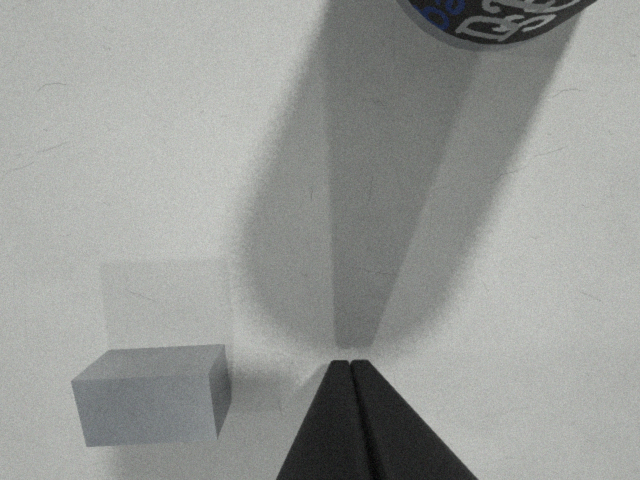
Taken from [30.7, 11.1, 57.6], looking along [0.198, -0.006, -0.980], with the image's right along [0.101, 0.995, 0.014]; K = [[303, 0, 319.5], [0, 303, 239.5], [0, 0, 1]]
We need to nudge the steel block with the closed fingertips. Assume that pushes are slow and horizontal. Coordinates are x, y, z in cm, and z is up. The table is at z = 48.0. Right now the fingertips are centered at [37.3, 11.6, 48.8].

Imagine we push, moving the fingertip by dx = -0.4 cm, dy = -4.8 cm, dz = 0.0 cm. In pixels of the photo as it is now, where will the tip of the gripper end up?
[201, 385]

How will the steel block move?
It slides along with almost no turn.
